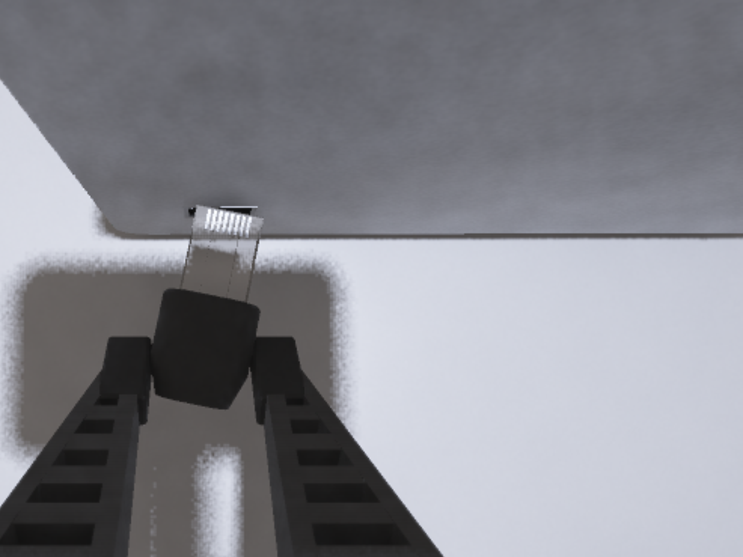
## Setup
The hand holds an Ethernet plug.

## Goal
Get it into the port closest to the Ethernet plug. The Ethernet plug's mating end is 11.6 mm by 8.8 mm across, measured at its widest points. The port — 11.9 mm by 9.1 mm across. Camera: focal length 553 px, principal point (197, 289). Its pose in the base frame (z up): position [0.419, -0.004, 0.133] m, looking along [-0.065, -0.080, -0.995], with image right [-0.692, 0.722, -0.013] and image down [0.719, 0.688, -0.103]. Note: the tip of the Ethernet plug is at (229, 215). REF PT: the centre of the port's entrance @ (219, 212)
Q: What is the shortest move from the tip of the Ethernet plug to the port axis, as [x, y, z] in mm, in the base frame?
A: [1.0, -1.1, -8.4]
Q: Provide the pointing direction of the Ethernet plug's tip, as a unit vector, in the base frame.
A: [-0.85, -0.53, 0.00]
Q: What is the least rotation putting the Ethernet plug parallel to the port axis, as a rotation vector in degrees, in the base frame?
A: [0, 0, 12]
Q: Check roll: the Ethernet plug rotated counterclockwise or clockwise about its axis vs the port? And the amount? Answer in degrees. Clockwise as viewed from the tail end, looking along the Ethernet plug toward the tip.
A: 1 degree clockwise
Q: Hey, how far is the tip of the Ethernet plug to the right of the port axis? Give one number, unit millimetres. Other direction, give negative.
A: +1.8
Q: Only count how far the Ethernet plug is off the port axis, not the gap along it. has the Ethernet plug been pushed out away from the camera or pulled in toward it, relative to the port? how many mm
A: pulled in toward the camera, 8.3 mm
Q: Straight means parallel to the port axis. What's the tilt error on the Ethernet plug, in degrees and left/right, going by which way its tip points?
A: 12° right
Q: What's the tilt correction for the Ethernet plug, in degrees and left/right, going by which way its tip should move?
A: 12° left
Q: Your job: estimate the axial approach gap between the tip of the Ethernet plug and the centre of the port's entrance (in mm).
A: 2.6
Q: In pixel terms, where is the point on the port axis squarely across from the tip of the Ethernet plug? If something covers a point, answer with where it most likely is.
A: (219, 225)
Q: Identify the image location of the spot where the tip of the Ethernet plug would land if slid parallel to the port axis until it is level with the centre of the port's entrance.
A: (229, 200)
